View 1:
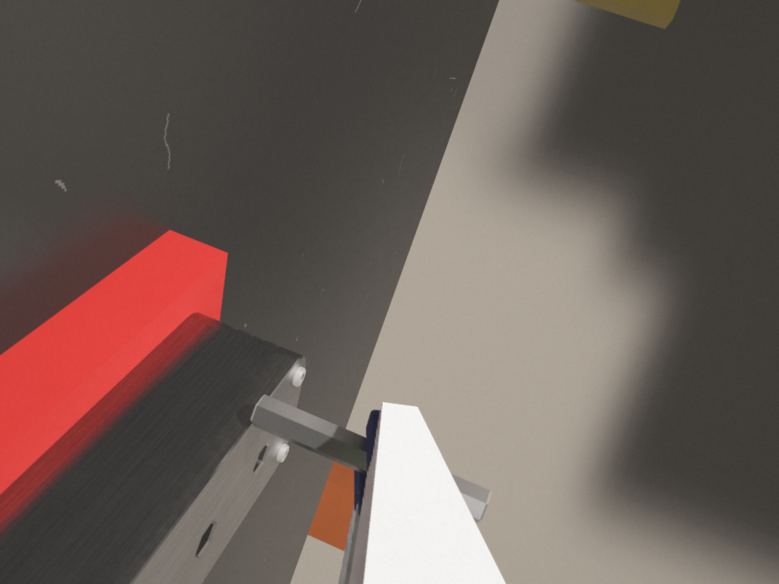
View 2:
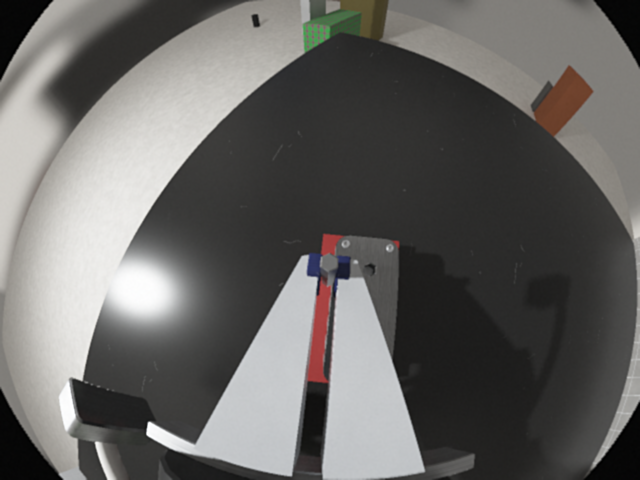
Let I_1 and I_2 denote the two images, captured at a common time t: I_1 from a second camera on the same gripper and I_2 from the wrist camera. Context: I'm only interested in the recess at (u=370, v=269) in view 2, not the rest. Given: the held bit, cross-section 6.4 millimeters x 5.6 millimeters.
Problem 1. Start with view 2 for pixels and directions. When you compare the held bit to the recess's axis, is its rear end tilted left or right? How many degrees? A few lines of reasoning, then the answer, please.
Leading end at (327, 280)
30 mm back along its center line: (328, 270)
If it were straight, that would be at (328, 270)
The difference has a component of 0.0 px left
At about 2.6 px/mm, that's 0.0 / 2.6 = 0.0 mm
Its rear end leans asin(0.0 / 30) = 0° that way
So: 0°
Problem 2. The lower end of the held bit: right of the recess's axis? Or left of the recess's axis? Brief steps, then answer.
Leading end at (327, 280), recess at (370, 269)
Gap along the axis ≈ 0.1 mm
Pushed straight in, it lands at (327, 280)
Its miss has a component of 42.9 px left
Scale that way ≈ 1.9 px/mm
Offset = 42.9 / 1.9 = 22.6 mm
So: Left
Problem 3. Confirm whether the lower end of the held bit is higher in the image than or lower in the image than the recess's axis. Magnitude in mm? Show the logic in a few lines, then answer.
Leading end at (327, 280), recess at (370, 269)
Gap along the axis ≈ 0.1 mm
Pushed straight in, it lands at (327, 280)
Its miss has a component of 10.9 px down in the image
Scale that way ≈ 1.89 px/mm
Offset = 10.9 / 1.89 = 5.8 mm
So: Lower, 5.8 mm
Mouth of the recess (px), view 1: (261, 458)
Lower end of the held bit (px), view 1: (257, 409)
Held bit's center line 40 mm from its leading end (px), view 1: (457, 495)
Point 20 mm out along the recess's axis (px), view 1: (347, 495)
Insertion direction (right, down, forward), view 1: [-0.92, -0.36, 0.14]
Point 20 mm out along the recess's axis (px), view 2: (378, 261)
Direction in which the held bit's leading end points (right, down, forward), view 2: [0.01, 0.33, 0.94]
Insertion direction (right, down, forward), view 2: [0.01, 0.33, 0.94]
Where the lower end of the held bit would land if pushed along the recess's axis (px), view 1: (256, 409)
